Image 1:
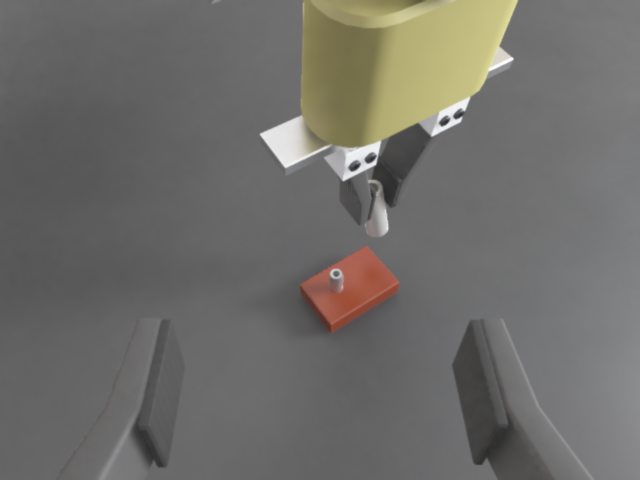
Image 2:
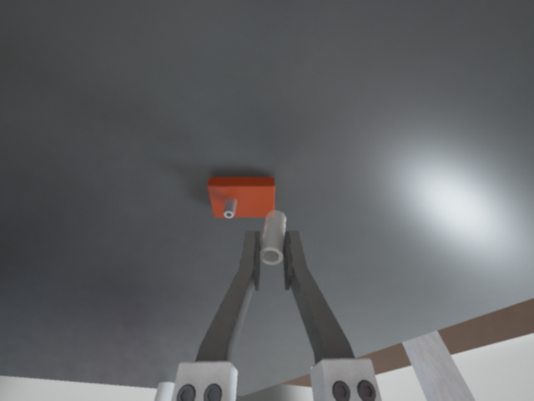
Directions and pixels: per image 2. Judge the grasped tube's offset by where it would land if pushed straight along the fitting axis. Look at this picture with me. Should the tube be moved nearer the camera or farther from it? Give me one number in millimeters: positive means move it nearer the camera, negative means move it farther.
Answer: -9.6 mm
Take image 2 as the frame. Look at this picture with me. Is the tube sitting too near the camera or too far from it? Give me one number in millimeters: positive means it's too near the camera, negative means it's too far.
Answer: +9.6 mm
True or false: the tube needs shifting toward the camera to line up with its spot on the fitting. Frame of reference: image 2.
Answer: False
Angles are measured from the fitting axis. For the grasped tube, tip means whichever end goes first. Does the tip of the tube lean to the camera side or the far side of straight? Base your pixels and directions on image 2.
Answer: It leans to the far side, by 7°.
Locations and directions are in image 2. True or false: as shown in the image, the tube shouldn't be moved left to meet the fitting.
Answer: False
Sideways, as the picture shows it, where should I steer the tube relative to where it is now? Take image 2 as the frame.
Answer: Further left
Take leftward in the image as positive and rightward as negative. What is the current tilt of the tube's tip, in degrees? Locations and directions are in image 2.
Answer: -8°
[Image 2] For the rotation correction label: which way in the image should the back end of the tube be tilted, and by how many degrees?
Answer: Right, 8°
